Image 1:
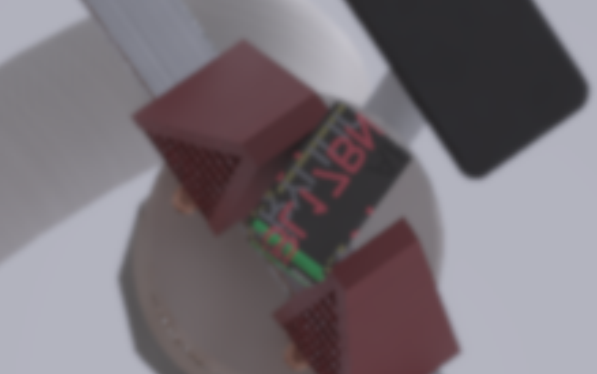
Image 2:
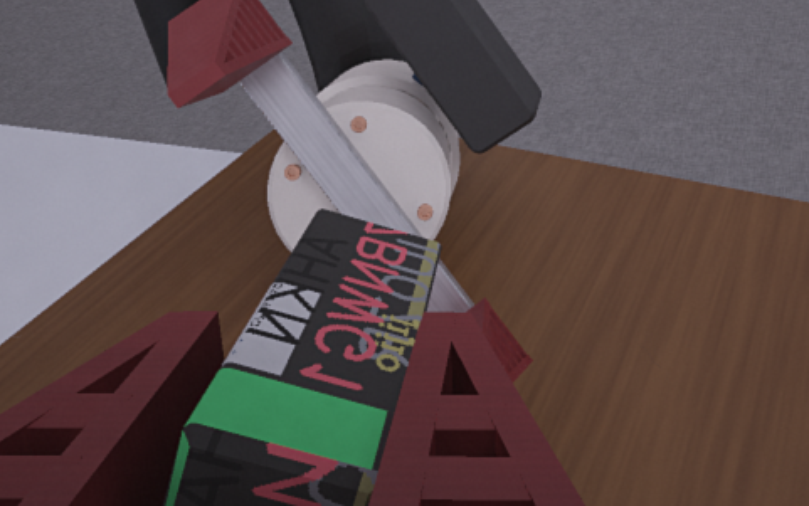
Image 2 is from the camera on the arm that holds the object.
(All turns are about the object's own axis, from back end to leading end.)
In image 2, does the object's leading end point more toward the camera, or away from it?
away
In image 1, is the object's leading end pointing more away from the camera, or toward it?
toward
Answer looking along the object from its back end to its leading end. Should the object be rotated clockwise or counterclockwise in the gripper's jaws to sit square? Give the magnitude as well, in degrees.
counterclockwise, 18°
